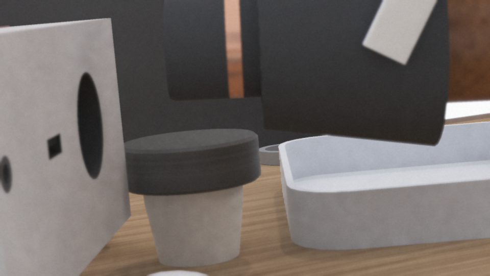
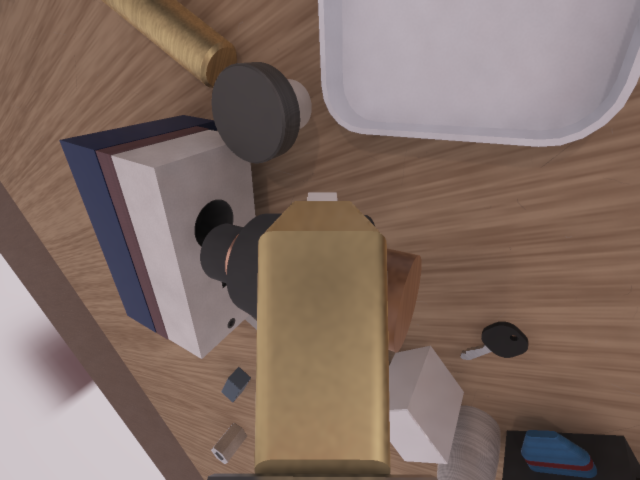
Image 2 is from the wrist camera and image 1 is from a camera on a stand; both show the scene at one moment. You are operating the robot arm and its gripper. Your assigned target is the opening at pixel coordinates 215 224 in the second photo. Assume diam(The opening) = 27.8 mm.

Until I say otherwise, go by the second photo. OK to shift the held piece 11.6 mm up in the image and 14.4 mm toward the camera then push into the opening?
No. That move goes the wrong way. Swing the held piece's back end 5° down in the image, pivoting on its tip. Move the held piece 11.6 mm up in the image and 14.4 mm away from the camera. Then push it straight in.

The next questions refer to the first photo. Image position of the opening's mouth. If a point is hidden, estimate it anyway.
(90, 125)

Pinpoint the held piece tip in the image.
(168, 49)

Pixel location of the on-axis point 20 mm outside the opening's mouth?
(164, 119)

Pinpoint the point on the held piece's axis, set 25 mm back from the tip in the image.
(262, 44)

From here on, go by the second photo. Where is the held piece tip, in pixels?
(220, 251)

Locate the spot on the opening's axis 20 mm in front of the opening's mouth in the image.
(242, 234)

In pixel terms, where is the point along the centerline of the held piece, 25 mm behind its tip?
(262, 262)

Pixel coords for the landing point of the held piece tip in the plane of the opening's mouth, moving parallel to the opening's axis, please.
(188, 238)

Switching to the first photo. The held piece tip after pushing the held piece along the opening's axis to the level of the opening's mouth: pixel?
(84, 56)

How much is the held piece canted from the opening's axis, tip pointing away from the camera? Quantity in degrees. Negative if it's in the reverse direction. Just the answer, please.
-5

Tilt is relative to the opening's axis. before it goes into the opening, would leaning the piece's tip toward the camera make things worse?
yes
